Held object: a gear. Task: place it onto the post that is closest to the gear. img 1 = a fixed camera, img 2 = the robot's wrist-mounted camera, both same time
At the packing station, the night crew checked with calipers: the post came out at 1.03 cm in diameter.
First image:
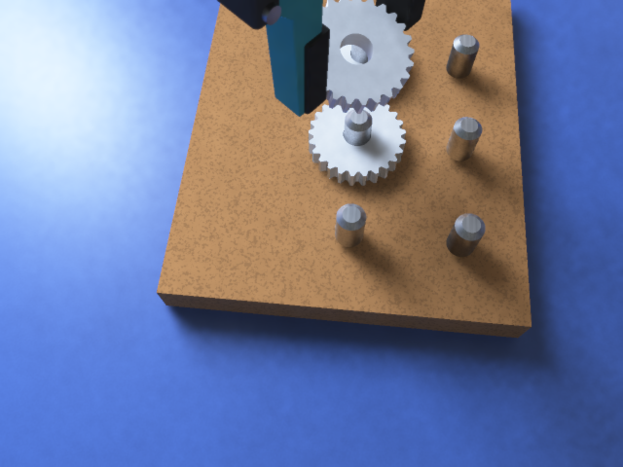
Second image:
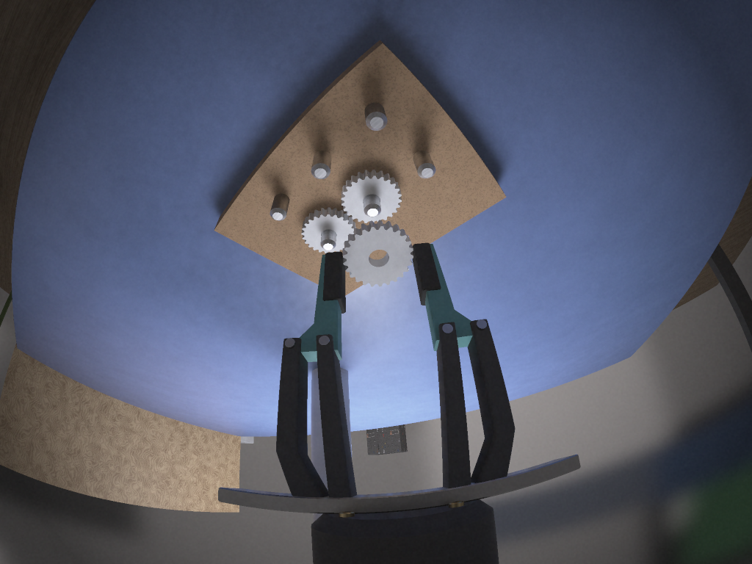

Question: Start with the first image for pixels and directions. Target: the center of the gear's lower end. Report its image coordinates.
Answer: [352, 59]
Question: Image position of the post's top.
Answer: [359, 116]
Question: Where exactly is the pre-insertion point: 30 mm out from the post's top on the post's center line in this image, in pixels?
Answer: [365, 60]
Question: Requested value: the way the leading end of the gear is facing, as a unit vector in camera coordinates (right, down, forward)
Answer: [-0.14, 0.18, 0.97]
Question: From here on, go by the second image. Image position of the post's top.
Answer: [372, 212]
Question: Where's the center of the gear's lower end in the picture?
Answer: [377, 251]
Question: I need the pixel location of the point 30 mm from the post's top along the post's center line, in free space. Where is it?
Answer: [376, 249]
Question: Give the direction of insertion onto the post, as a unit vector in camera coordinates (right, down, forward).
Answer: [-0.06, -0.81, 0.59]
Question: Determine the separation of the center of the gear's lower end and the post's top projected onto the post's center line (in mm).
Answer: 27
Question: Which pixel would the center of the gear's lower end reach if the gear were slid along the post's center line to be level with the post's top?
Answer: [374, 218]
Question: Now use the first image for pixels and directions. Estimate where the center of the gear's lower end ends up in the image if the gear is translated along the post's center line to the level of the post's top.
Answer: [348, 109]
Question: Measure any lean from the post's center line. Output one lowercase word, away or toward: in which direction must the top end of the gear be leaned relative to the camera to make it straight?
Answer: away
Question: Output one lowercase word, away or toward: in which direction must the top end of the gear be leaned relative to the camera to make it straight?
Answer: away
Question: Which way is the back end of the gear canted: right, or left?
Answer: It's canted right.
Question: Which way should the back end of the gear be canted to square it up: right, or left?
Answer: It should be canted left.
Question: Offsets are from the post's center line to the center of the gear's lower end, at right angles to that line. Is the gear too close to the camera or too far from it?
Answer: Too far
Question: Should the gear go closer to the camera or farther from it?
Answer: Closer
